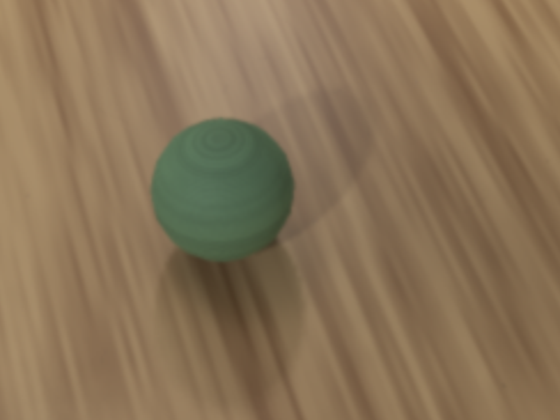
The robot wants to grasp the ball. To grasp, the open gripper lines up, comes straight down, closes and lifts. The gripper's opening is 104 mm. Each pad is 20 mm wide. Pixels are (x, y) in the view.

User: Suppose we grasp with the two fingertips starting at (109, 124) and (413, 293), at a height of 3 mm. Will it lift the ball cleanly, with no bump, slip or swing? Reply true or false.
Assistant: true
